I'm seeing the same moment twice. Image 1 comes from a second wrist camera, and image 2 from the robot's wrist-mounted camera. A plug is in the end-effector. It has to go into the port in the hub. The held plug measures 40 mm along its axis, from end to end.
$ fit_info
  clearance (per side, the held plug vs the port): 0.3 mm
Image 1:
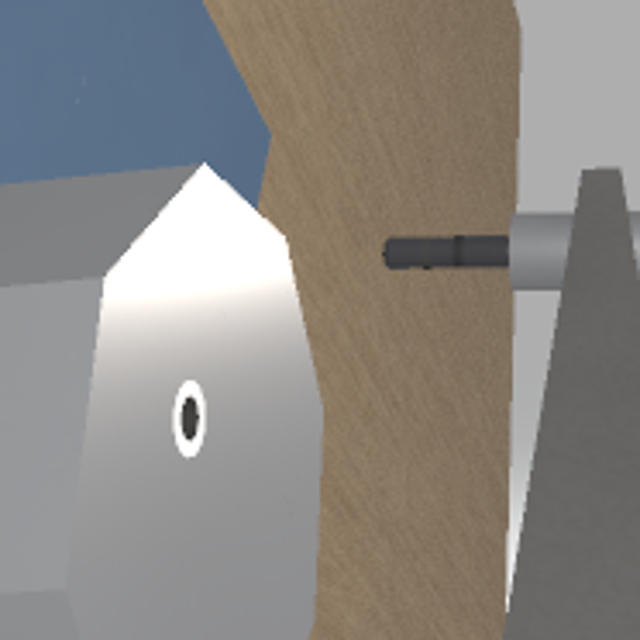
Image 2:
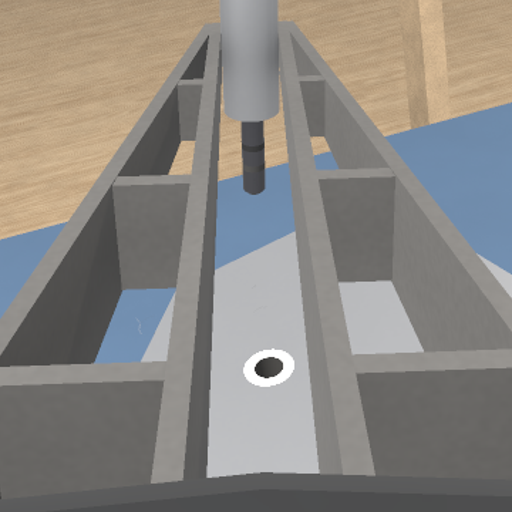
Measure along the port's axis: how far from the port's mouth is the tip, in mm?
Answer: 15 mm
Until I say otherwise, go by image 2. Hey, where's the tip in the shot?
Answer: [254, 190]
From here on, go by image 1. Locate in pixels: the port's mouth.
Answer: [189, 418]
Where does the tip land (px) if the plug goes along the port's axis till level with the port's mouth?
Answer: [248, 266]
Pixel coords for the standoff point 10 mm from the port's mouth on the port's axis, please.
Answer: [291, 409]
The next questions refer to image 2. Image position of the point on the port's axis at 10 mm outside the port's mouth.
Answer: [258, 309]
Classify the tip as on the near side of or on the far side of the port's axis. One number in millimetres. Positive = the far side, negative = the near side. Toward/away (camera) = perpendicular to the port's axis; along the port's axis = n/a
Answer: 22
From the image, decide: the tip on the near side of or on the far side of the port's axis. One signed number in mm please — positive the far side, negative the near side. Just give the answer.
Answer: 22
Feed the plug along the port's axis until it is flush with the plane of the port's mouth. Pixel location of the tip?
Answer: [268, 272]
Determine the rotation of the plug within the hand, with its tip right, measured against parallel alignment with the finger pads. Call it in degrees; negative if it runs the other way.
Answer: 0
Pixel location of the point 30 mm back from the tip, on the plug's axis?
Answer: [248, 9]
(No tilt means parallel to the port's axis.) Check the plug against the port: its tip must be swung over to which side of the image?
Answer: Right
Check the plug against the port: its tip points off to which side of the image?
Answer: Left
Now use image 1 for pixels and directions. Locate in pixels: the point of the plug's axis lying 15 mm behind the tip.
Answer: [521, 251]
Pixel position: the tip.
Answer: [384, 252]
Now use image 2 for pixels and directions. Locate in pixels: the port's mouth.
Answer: [269, 367]
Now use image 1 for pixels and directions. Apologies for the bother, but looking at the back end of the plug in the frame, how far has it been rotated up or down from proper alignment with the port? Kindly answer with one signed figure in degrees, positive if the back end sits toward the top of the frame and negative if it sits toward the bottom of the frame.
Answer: -5°
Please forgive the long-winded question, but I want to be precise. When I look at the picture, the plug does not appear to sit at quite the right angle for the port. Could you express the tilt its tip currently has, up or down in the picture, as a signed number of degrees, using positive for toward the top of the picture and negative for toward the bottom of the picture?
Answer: +5°
